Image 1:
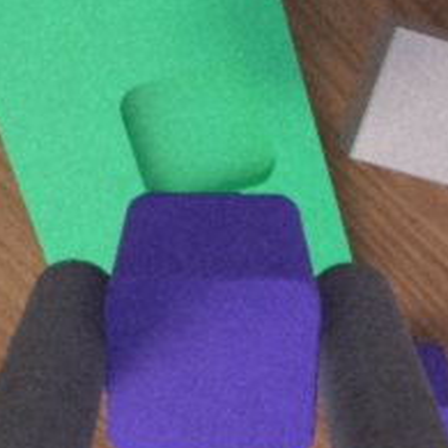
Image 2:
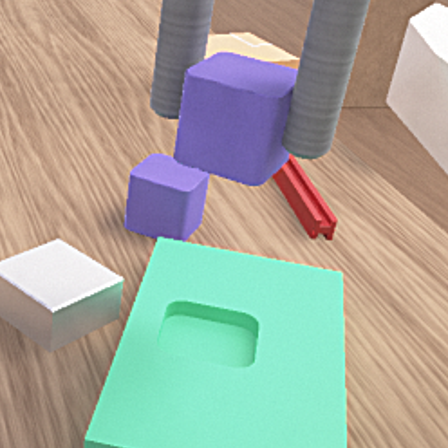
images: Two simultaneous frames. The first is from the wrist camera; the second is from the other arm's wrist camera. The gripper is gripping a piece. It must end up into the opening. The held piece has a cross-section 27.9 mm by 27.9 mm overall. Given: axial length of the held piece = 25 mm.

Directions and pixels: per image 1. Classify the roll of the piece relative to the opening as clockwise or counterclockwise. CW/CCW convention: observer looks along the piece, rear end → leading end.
clockwise
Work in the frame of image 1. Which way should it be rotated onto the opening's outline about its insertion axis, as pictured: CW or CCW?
CCW
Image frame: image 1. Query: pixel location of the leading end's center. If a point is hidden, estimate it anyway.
[212, 270]
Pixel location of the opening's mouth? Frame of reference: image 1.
[198, 136]
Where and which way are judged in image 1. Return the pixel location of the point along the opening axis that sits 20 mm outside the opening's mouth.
[196, 170]
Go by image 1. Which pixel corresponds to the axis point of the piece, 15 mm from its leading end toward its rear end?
[212, 325]
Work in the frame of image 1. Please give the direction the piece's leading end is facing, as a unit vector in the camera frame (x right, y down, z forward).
[0.01, -0.22, 0.97]
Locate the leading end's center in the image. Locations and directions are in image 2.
[231, 159]
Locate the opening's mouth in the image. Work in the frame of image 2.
[209, 332]
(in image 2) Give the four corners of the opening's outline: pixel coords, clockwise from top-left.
[169, 297], [260, 315], [253, 371], [153, 350]
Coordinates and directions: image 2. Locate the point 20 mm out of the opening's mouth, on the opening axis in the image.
[219, 282]
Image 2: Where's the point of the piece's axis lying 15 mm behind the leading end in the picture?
[240, 109]
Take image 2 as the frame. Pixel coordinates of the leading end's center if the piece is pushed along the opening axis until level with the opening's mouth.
[198, 329]
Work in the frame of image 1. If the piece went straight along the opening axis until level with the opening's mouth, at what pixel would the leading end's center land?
[213, 134]
